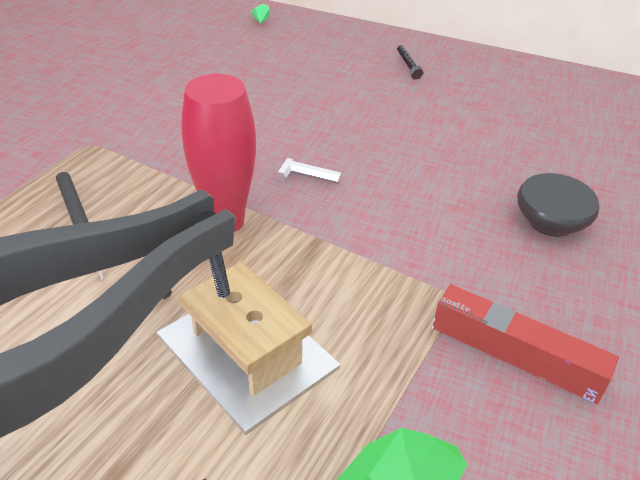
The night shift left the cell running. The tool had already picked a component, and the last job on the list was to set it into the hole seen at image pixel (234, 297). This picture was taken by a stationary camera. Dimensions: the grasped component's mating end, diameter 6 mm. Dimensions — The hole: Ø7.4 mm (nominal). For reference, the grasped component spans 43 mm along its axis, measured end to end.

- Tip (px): [224, 293]
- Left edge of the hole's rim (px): [225, 298]
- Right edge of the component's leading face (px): [230, 292]
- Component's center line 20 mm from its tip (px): [216, 260]
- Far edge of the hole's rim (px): [233, 291]
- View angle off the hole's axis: 43.0°
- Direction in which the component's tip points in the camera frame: [0.07, 0.75, 0.66]
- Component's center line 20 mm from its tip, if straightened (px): [220, 260]
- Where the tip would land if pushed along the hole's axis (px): [224, 303]
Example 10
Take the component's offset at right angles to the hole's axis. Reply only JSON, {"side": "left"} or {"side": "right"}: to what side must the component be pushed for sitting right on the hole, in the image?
{"side": "right"}
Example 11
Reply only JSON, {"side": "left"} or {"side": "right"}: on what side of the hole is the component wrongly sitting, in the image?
{"side": "left"}
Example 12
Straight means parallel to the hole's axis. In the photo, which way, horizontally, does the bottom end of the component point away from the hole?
Right
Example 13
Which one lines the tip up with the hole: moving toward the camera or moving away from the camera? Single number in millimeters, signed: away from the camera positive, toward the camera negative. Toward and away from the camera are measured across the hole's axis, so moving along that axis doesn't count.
+3
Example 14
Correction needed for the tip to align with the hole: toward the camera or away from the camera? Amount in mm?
Away, 3 mm
